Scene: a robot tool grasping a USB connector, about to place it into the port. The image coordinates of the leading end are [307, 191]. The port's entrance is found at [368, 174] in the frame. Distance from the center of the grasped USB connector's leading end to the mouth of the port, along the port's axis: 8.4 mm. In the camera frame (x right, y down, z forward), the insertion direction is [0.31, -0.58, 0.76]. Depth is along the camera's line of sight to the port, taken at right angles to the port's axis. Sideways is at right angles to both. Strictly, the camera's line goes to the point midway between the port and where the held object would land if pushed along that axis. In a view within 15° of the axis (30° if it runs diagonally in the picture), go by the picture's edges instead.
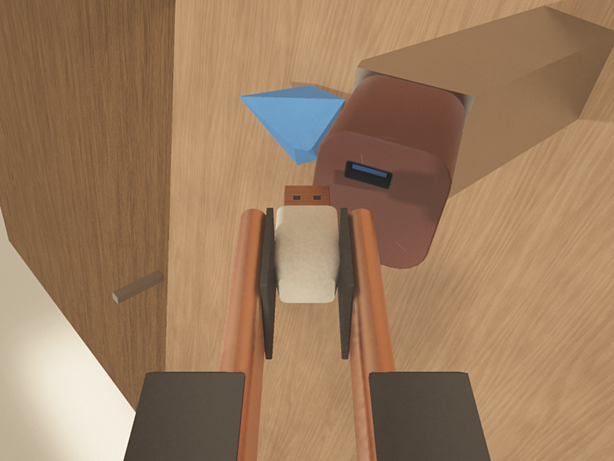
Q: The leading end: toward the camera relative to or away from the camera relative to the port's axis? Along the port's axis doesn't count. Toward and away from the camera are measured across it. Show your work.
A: Leading end at [307, 191], port at [368, 174]
Gap along the axis ≈ 8.4 mm
Pushed straight in, it lands at [316, 176]
Its miss has a component of 24.6 px away from the camera
Scale that way ≈ 3.0 px/mm
Offset = 24.6 / 3.0 = 8.2 mm
So: away

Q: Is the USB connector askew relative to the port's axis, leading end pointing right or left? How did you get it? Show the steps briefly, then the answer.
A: Leading end at [307, 191]
30 mm back along its center line: [307, 268]
If it were straight, that would be at [267, 260]
The difference has a component of 39.3 px right
At about 4.35 px/mm, that's 39.3 / 4.35 = 9.0 mm
Its back end leans asin(9.0 / 30) = 17° that way, so its leading end points left
So: left

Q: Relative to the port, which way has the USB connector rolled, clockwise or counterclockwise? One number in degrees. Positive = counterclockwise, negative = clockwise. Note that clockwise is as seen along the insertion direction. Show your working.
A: Across its leading end, its midline runs from [284, 191] to [329, 191]
Matched to the port, that would run from [284, 189] to [328, 194]
So it's rolled about 7° counterclockwise
So: 7
